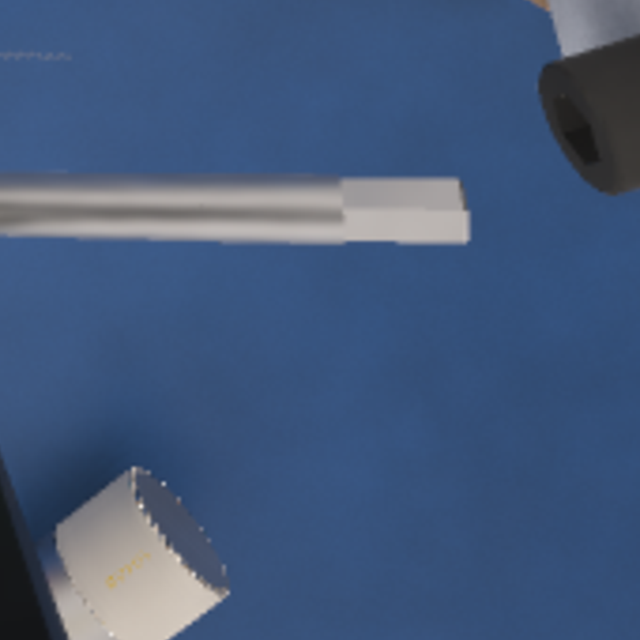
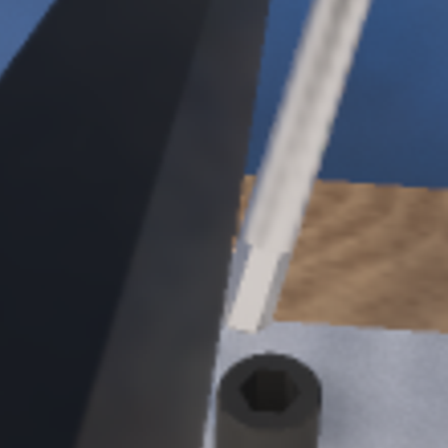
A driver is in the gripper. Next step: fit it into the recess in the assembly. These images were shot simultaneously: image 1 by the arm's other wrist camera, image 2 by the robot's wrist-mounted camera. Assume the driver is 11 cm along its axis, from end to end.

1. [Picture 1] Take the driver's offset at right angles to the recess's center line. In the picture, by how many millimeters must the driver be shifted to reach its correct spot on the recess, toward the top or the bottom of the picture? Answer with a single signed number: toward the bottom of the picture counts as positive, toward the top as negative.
-3.9 mm

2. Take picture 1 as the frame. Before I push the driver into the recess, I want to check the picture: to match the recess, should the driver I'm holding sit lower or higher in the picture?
higher

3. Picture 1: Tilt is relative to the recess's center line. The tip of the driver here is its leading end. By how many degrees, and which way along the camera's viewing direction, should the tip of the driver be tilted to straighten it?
7° away from the camera

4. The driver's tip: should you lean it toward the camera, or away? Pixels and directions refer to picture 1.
away

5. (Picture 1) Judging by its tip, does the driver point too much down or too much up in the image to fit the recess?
down

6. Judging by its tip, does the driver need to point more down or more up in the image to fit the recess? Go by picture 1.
up

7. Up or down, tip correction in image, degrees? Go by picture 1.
Up 18°
